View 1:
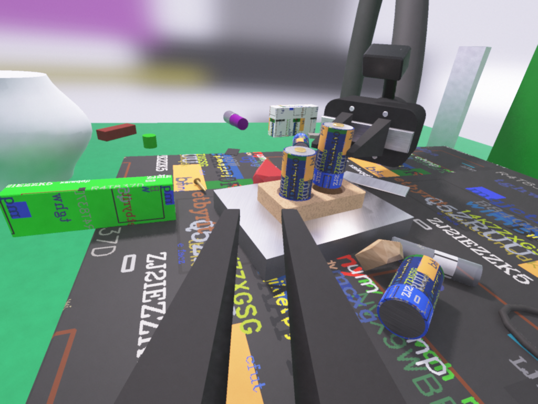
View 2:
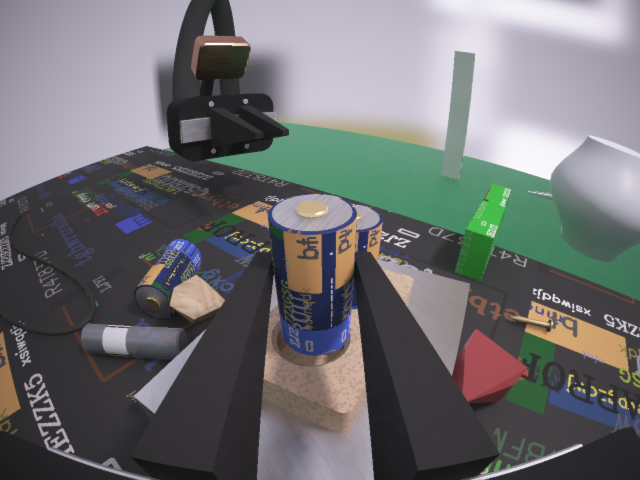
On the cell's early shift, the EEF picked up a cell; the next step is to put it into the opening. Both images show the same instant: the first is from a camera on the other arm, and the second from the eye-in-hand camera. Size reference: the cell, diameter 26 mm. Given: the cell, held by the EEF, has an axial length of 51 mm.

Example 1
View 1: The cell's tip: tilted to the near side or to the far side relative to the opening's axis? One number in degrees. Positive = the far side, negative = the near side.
-1
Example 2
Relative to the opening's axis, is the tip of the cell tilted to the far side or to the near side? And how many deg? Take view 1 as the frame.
1° to the near side
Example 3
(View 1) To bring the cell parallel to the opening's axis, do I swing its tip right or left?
right
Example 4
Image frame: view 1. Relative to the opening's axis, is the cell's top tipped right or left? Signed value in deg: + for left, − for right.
-2
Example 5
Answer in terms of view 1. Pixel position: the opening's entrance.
(327, 186)
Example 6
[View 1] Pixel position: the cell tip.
(326, 182)
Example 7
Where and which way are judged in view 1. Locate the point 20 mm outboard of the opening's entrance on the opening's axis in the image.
(331, 165)
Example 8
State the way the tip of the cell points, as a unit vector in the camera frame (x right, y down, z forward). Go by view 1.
[-0.10, 0.89, 0.45]
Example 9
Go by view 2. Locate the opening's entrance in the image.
(310, 335)
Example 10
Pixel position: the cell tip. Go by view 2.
(315, 329)
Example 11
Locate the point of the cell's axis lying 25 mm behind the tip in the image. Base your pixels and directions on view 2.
(314, 278)
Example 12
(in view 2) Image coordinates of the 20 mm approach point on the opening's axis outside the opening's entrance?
(310, 296)
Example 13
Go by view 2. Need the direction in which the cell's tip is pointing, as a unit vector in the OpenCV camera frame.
[0.01, 0.84, 0.54]
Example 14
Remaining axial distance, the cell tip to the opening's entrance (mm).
3.3 mm
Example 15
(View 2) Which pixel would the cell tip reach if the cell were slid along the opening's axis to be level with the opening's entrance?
(315, 335)
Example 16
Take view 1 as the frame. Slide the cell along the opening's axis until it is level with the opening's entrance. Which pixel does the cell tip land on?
(325, 186)
